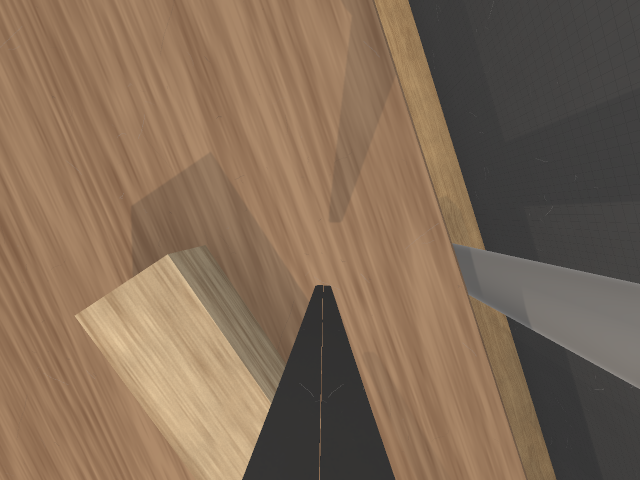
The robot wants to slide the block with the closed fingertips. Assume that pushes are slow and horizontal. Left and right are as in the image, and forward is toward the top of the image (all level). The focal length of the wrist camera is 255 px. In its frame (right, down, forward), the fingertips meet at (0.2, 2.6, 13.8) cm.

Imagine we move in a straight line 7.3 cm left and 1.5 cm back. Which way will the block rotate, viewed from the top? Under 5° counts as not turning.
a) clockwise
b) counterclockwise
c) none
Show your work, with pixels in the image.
The push goes from (323, 288) to (190, 314).
In the image, it goes mostly left.
The center of mass is at (209, 363). Projected to the push's height, it's at (204, 370).
The push's line passes above the center of mass.
Pushing left, above the center of mass, turns it counterclockwise.
Answer: b
